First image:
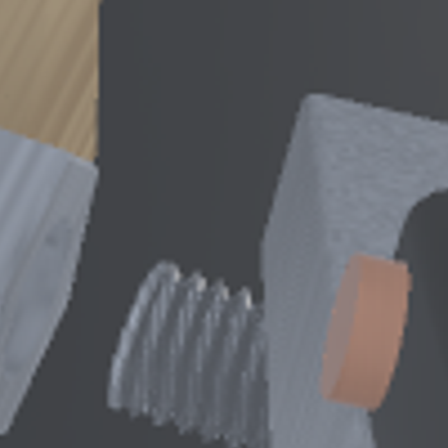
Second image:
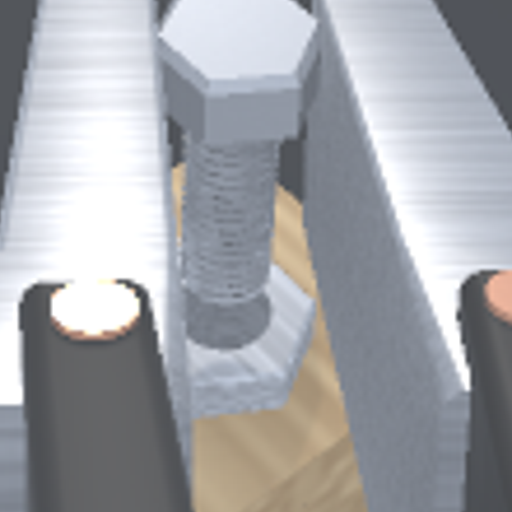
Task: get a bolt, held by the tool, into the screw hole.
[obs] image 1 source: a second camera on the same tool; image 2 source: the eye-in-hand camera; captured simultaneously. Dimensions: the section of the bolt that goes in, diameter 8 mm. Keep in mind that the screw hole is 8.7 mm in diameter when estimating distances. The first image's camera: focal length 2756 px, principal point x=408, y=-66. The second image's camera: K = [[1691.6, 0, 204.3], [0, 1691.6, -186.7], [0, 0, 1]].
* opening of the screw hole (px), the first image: x=37, y=298
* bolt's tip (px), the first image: x=134, y=333
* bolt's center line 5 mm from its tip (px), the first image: x=228, y=365
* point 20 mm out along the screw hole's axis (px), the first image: x=413, y=428
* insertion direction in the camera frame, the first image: [-0.94, -0.31, 0.11]
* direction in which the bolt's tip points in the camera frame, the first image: [-0.94, -0.31, 0.11]
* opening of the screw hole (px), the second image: x=222, y=310
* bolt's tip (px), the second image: x=224, y=270
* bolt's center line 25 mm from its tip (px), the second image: x=237, y=51
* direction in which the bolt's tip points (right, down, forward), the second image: [-0.03, 0.83, 0.56]
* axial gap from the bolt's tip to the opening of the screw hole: 5 mm
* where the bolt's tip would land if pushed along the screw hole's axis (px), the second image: x=222, y=311
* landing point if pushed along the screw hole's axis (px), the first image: x=36, y=299
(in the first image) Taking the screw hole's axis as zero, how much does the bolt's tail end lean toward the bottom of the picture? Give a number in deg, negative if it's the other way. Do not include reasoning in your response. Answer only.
0
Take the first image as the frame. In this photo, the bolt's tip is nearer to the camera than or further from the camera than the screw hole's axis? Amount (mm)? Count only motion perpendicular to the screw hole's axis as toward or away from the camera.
0 mm
